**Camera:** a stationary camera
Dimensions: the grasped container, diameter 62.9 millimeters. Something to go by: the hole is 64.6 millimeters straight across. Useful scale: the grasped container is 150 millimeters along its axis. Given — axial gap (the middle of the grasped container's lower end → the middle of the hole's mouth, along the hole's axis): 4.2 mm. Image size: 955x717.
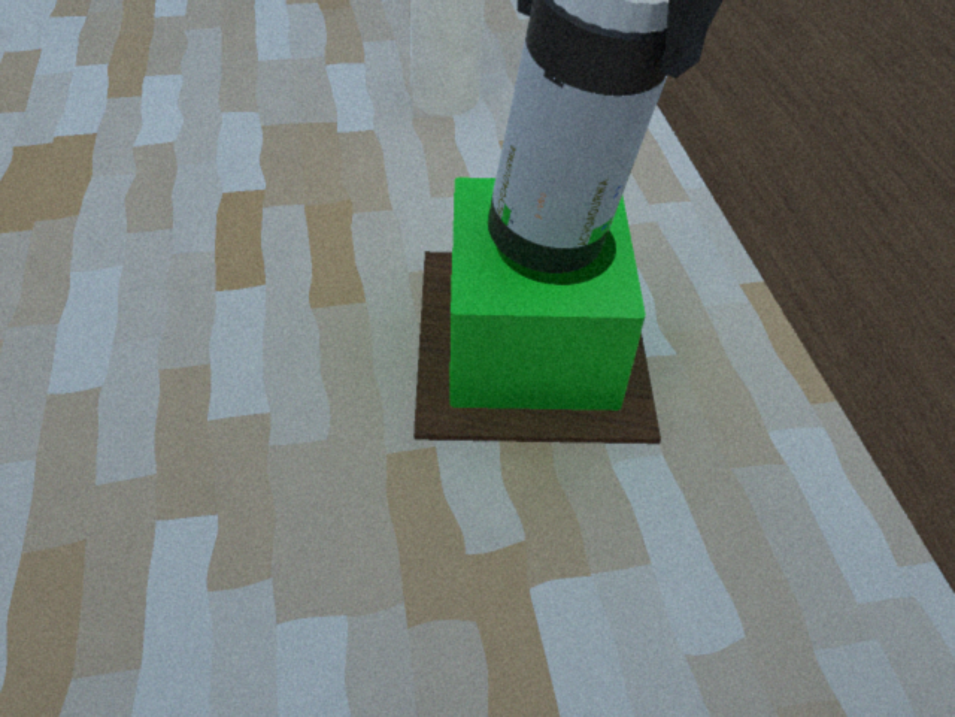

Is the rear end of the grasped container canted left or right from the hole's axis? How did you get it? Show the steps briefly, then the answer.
Lower end at (545, 231)
50 mm back along its center line: (566, 158)
If it were straight, that would be at (554, 152)
The difference has a component of 12.3 px right
At about 2.06 px/mm, that's 12.3 / 2.06 = 6.0 mm
Its rear end leans asin(6.0 / 50) = 7° that way, so its lower end points left
Final answer: right
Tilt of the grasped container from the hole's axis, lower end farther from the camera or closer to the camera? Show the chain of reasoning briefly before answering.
If it were straight, the grasped container would be seen about 50° from end-on
It's seen about 46° from end-on
Its rear end leans 50 - 46 = 4° closer to the camera, so its lower end points farther from the camera
Final answer: farther
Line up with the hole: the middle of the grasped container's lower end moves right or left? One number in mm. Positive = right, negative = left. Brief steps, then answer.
Lower end at (545, 231), hole at (555, 243)
Gap along the axis ≈ 4.2 mm
Pushed straight in, it lands at (544, 237)
Its miss has a component of 12.2 px left
Scale that way ≈ 1.88 px/mm
Offset = 12.2 / 1.88 = 6.5 mm
Final answer: 6.5
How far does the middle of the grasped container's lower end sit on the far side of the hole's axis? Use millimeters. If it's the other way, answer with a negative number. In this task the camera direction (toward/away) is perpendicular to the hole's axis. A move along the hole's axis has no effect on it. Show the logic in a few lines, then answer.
Lower end at (545, 231), hole at (555, 243)
Gap along the axis ≈ 4.2 mm
Pushed straight in, it lands at (544, 237)
Its miss has a component of 4.3 px farther from the camera
Scale that way ≈ 1.23 px/mm
Offset = 4.3 / 1.23 = 3.5 mm
Final answer: 3.5
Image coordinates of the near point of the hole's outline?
(550, 284)
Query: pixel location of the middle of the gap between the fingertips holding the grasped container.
(604, 35)
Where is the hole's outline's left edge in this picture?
(496, 236)
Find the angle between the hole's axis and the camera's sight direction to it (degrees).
49°
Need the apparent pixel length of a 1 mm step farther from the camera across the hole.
1.2
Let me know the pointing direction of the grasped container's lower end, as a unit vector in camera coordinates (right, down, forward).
[-0.13, 0.60, 0.79]
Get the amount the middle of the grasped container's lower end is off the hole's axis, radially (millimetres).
7.4 mm
